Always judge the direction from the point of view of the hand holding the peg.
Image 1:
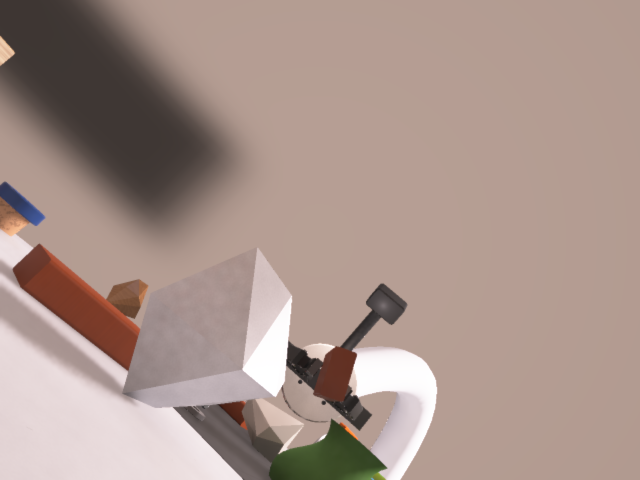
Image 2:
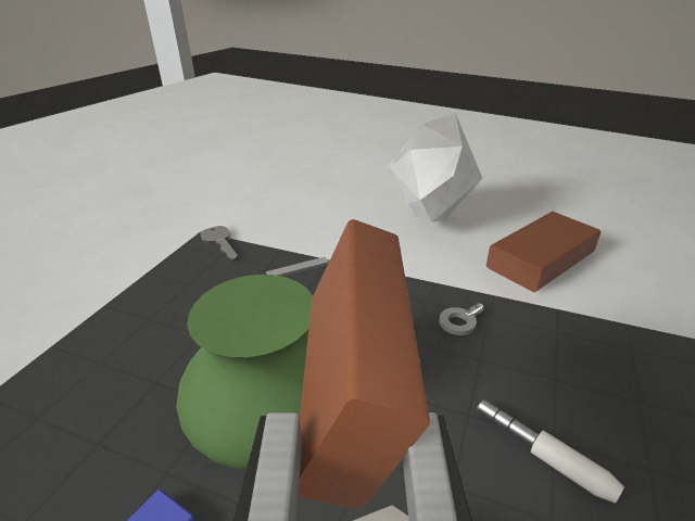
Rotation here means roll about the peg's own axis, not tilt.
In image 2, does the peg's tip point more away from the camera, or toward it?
away
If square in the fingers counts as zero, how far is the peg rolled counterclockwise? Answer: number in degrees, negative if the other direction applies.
-23
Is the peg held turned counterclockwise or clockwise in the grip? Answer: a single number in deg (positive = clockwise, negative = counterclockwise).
23
